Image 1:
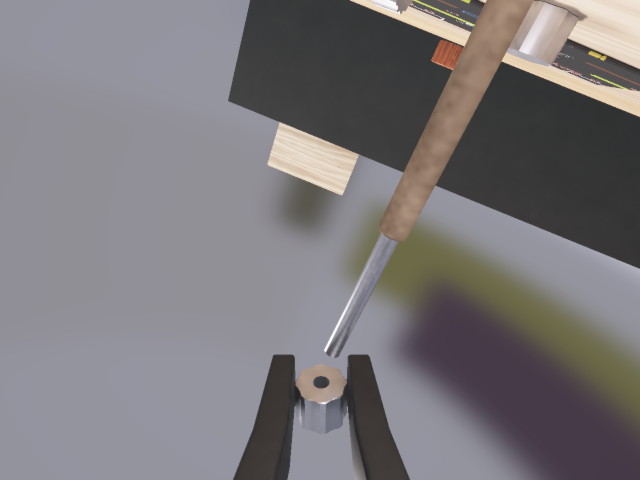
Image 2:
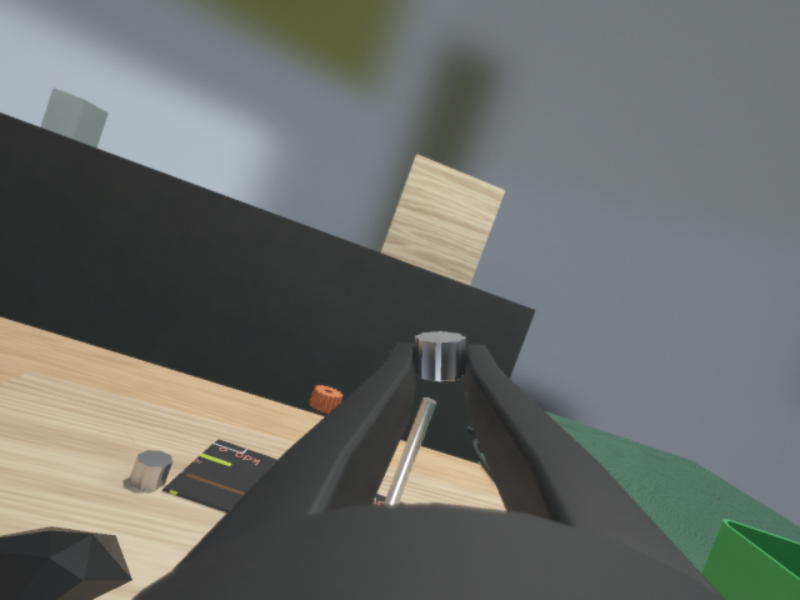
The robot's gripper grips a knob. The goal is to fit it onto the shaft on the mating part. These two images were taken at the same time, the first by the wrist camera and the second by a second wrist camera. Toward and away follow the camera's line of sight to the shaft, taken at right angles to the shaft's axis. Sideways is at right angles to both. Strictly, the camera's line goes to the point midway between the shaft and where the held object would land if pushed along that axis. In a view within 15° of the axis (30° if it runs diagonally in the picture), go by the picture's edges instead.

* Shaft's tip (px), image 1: [332, 351]
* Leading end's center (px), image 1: [321, 382]
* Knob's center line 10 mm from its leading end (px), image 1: [321, 404]
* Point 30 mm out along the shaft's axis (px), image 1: [303, 407]
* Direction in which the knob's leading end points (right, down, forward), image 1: [0.00, -0.92, -0.39]
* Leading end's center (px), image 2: [439, 373]
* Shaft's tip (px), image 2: [429, 400]
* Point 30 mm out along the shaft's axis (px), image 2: [457, 324]
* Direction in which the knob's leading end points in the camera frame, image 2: [0.00, 0.99, 0.13]
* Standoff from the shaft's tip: 11.3 mm
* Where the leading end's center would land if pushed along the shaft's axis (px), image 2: [429, 402]
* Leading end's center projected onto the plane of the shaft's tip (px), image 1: [332, 359]

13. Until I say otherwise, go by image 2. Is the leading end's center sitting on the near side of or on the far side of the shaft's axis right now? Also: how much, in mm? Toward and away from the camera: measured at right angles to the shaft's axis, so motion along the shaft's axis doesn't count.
Near side, 3.5 mm

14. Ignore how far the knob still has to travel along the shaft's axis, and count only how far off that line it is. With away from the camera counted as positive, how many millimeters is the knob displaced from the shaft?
-3.5 mm

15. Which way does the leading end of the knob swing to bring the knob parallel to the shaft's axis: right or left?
Left

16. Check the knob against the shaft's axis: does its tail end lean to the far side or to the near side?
Near side

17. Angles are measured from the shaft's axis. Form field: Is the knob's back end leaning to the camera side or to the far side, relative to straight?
The back end leans 8° to the camera side.

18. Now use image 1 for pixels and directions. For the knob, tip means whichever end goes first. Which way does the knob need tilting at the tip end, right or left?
Right
